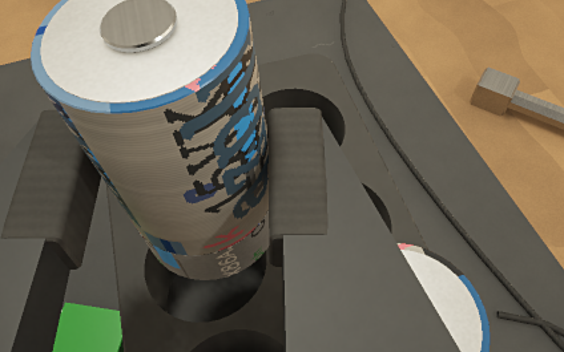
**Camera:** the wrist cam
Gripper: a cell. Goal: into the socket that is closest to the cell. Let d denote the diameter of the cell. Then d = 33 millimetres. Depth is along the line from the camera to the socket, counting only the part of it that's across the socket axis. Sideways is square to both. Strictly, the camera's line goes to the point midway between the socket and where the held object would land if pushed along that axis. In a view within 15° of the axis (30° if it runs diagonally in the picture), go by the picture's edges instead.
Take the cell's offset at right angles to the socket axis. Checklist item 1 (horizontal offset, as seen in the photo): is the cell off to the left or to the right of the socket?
Right

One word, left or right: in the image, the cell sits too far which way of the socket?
right

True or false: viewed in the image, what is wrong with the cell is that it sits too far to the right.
True

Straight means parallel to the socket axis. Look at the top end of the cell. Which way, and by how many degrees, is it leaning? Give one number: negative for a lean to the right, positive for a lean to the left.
+2.9°

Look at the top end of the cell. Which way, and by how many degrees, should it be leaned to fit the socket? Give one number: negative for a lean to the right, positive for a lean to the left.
-2.9°
